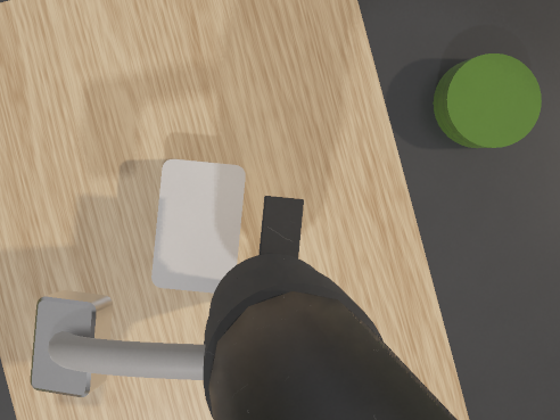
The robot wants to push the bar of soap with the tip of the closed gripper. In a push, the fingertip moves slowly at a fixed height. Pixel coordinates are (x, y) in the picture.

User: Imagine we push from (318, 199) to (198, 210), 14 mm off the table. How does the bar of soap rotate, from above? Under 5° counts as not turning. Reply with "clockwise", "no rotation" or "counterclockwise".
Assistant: counterclockwise
